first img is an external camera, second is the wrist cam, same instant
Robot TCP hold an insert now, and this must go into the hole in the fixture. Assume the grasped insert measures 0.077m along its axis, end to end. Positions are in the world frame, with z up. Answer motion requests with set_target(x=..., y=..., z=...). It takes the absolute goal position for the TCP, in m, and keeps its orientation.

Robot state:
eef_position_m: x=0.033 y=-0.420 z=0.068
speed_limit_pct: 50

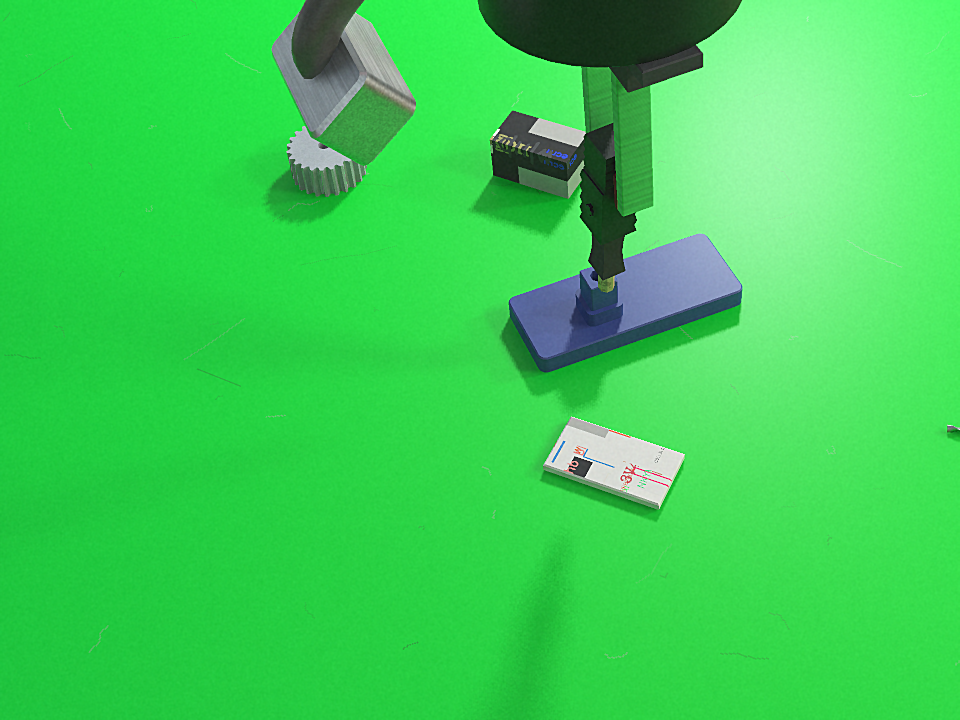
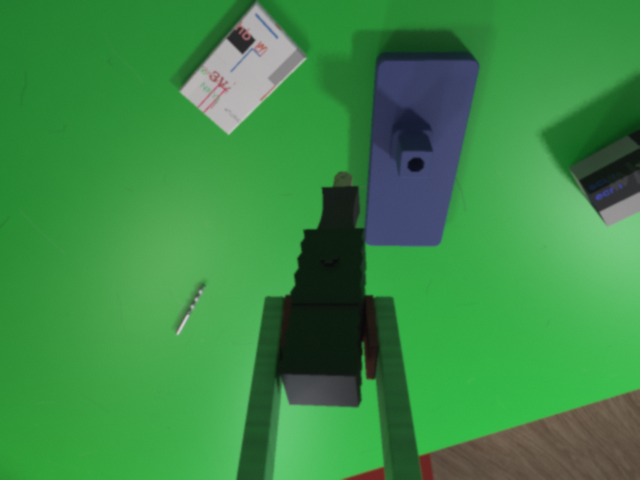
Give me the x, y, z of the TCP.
x=0.033 y=-0.420 z=0.068
